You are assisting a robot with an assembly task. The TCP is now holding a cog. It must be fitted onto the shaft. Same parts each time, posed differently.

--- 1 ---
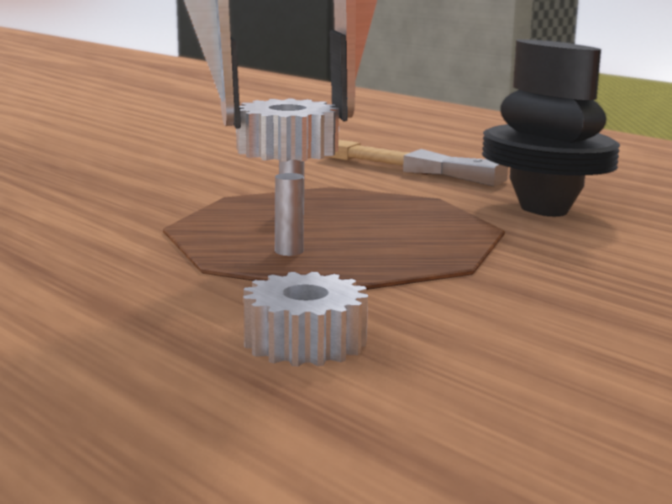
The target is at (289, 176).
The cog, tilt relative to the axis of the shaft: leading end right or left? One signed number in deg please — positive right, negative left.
0

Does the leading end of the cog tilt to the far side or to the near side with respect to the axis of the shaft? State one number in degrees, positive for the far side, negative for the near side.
0

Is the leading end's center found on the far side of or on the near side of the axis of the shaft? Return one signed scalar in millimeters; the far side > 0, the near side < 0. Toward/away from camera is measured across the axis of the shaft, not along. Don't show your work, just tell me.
0.6

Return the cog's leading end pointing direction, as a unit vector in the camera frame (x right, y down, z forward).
[-0.02, 0.95, 0.31]

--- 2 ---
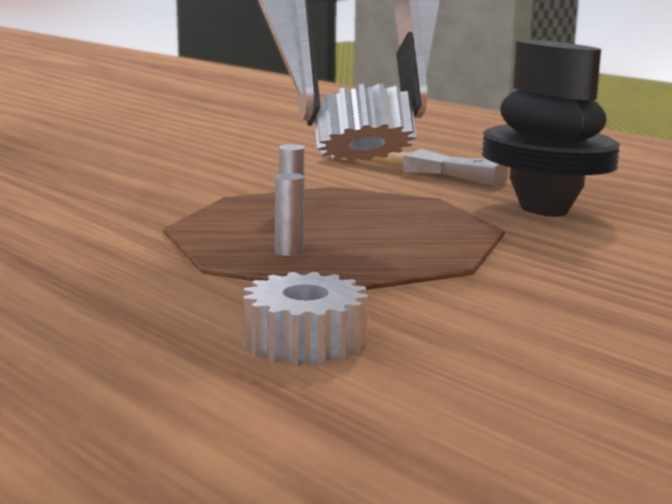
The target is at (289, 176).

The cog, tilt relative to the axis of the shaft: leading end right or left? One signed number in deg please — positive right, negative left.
6

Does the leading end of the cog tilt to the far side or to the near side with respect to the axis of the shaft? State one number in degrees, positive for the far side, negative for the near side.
-33

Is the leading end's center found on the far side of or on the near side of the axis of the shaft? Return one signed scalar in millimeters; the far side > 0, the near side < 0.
7.6

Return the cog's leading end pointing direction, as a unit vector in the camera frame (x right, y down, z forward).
[0.10, 0.96, -0.25]

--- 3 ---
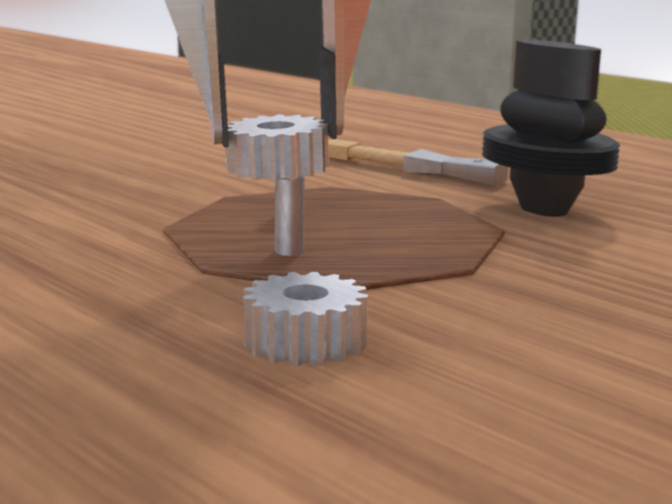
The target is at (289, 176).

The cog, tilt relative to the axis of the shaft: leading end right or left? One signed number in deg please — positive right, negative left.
2

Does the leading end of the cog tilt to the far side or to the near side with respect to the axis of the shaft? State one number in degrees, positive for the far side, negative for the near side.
1

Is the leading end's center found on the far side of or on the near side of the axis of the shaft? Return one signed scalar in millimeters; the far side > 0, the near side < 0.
-2.9

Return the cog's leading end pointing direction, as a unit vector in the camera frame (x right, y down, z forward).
[0.03, 0.94, 0.33]

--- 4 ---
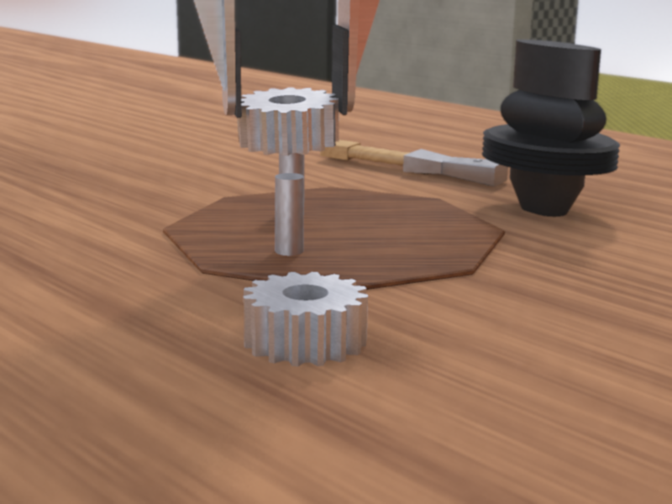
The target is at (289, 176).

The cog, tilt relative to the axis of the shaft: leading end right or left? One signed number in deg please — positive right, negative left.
2

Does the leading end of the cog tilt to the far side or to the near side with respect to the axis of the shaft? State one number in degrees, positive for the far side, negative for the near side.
4

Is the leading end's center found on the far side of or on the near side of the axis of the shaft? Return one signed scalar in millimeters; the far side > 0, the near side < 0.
5.6

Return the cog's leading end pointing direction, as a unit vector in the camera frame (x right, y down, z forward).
[0.02, 0.92, 0.38]

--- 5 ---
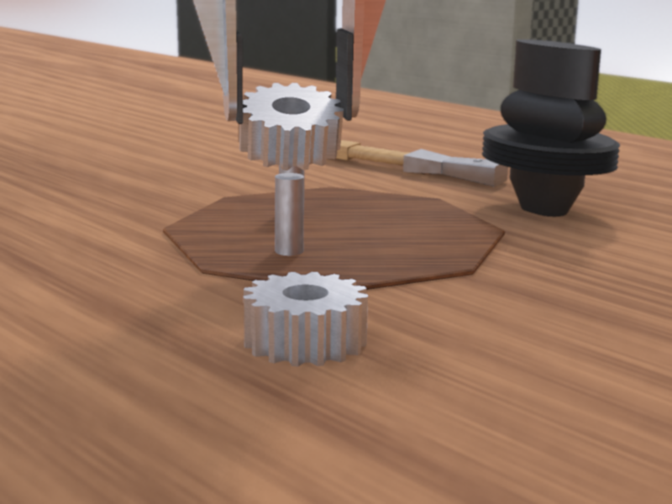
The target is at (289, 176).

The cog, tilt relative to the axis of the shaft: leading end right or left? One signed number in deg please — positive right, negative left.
-2

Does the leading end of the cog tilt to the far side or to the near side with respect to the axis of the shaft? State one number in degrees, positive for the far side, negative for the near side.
17

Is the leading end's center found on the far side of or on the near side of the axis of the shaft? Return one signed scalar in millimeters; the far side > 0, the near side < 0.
-1.1

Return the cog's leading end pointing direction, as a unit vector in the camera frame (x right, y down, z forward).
[-0.07, 0.82, 0.57]

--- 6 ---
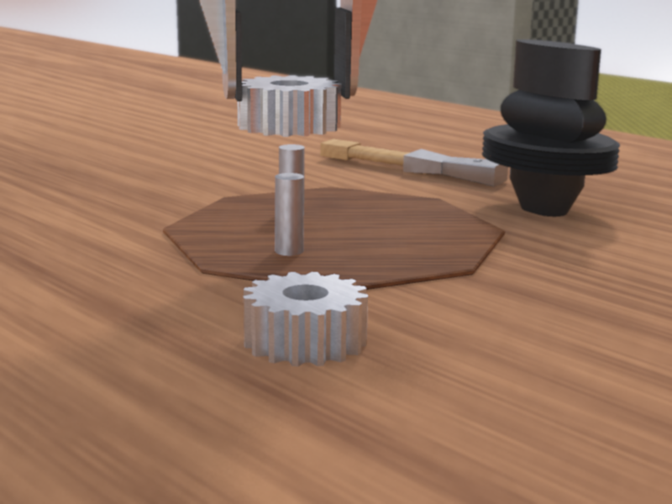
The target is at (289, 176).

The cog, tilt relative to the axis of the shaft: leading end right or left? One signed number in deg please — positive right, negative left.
0

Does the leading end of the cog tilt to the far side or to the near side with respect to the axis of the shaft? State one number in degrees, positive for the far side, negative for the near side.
0

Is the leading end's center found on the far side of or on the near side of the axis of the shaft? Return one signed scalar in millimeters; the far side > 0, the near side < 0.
0.0

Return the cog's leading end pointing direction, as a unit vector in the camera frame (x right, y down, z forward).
[-0.01, 0.95, 0.31]

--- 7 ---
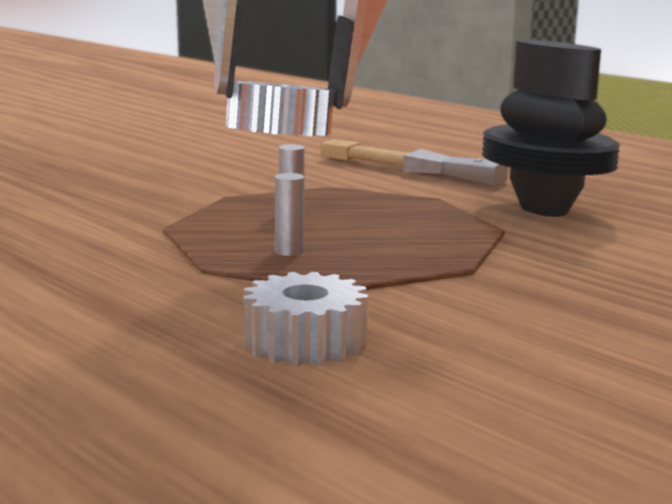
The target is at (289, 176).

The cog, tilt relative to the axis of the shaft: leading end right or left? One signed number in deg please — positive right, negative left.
-4

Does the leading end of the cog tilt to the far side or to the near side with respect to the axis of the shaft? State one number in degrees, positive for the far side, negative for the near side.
-7

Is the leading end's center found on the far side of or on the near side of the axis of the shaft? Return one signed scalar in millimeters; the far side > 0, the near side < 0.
-6.6

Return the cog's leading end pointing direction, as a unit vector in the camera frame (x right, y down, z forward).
[-0.08, 0.98, 0.19]

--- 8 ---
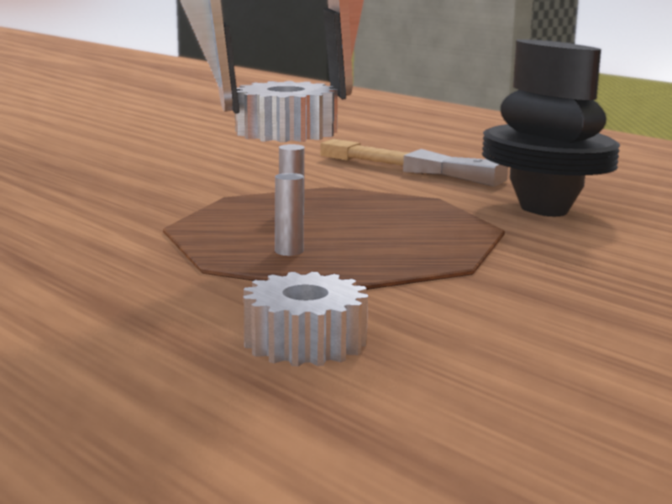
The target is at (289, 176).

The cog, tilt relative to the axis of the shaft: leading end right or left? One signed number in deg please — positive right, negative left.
0

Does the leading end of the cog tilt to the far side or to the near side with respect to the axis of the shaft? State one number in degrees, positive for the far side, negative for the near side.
0

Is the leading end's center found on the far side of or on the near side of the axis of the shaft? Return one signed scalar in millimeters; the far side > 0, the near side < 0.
1.7

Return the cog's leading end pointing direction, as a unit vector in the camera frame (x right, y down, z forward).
[-0.01, 0.95, 0.31]
